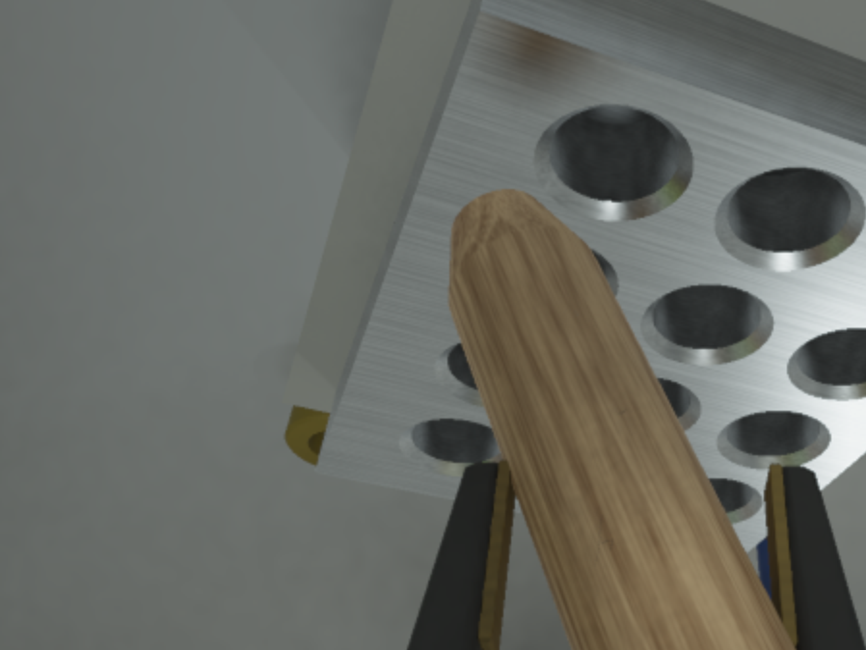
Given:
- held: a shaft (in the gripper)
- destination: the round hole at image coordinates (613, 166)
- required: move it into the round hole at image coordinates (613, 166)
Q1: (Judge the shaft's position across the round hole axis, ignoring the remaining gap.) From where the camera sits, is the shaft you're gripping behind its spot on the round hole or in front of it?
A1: In front

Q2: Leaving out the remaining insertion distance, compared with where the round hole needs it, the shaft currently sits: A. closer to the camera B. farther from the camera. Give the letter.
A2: A

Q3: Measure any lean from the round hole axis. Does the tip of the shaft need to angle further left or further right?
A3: Further right

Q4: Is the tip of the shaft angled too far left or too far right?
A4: Too far left

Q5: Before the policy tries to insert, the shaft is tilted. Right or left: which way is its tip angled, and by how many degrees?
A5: Left, 23 degrees

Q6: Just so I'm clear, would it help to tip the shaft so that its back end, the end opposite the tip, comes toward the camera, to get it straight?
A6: No

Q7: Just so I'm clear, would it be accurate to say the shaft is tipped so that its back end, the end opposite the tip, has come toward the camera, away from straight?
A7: Yes

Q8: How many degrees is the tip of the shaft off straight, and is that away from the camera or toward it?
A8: 5°, away from the camera

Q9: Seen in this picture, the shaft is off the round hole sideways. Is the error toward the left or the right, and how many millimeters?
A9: Toward the left, 15 mm

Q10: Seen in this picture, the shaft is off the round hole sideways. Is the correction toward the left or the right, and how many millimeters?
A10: Toward the right, 15 mm

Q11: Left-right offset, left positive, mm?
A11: 15 mm
